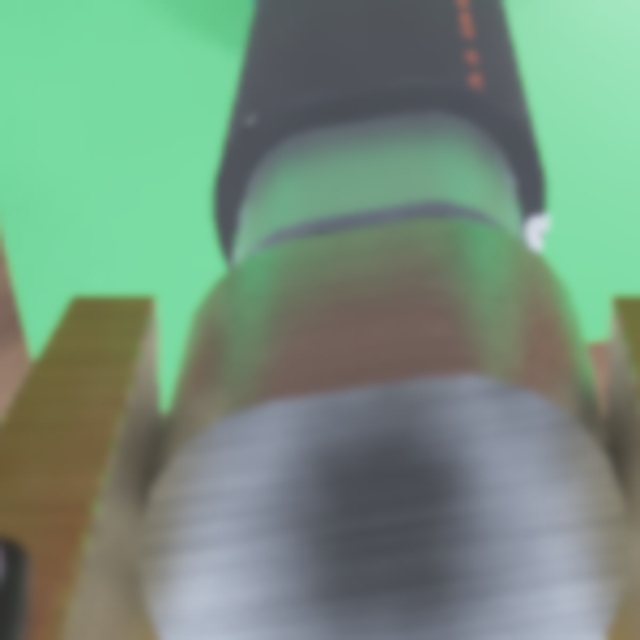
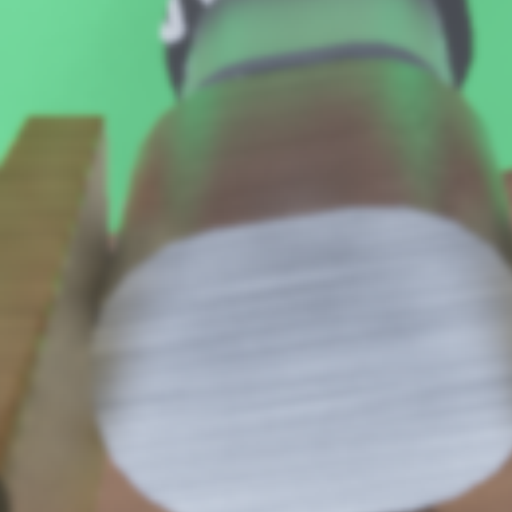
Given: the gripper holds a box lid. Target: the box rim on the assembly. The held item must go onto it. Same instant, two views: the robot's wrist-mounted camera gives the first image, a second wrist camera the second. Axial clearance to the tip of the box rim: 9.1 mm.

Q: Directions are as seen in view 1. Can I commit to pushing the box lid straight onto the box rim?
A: Yes. It's lined up and straight, so slide it straight on.

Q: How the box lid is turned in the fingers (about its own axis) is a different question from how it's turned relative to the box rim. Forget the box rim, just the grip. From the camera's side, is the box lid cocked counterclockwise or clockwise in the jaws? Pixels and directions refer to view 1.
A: counterclockwise

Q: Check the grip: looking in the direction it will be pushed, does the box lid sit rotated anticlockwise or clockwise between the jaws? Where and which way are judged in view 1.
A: It sits rotated anticlockwise between the jaws.

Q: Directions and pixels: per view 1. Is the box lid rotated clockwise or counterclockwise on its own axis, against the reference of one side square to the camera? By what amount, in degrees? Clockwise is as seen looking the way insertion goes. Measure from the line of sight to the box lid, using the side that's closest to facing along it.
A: counterclockwise, 10°
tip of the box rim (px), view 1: (381, 311)
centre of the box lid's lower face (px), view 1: (384, 368)
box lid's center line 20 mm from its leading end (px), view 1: (384, 527)
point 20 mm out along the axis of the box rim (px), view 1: (381, 449)
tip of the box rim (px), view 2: (317, 142)
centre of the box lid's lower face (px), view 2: (315, 196)
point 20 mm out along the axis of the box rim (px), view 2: (317, 270)
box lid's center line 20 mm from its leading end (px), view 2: (315, 346)
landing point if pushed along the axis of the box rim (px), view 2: (315, 142)
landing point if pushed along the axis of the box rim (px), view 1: (383, 310)
